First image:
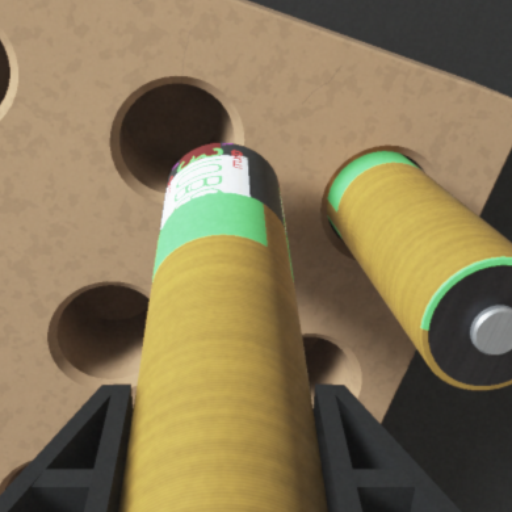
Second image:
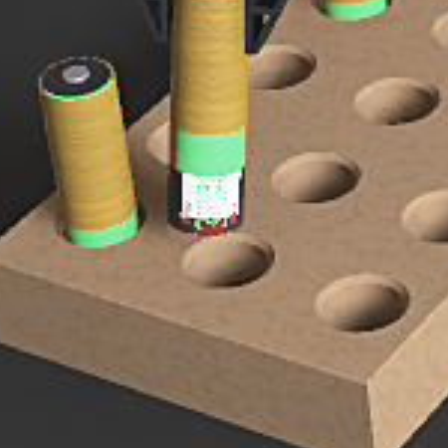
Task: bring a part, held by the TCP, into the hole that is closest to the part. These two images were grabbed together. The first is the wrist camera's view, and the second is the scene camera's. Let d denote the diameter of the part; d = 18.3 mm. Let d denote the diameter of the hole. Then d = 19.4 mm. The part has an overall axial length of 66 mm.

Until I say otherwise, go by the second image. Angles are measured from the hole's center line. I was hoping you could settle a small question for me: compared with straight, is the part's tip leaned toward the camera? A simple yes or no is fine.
Yes

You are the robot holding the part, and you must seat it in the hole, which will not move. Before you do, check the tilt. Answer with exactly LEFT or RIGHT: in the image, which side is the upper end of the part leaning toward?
RIGHT

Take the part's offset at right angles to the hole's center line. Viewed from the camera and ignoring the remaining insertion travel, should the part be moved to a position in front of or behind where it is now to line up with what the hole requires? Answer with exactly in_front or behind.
in_front

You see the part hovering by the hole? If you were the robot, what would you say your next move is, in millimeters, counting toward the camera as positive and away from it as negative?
+8.7 mm

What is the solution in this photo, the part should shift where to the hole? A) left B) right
B

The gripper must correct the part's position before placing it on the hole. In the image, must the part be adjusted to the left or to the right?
To the right

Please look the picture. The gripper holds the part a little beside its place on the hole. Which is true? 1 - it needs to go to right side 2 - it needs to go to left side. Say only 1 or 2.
1
